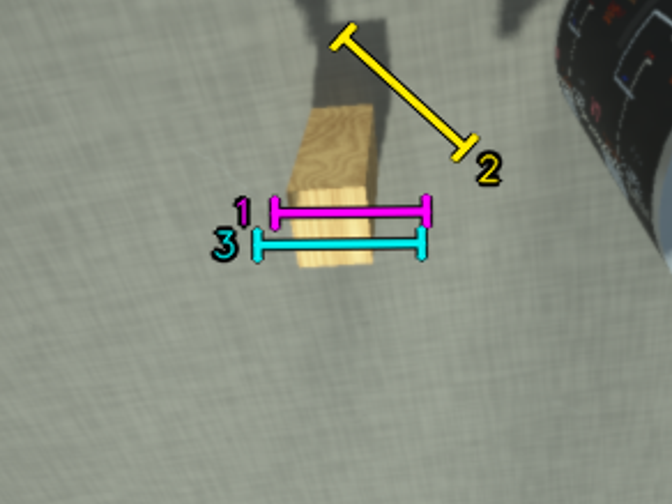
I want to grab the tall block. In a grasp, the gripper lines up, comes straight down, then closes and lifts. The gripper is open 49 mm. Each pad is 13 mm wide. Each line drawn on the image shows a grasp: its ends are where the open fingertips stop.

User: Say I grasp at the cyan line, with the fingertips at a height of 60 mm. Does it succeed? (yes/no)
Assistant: yes
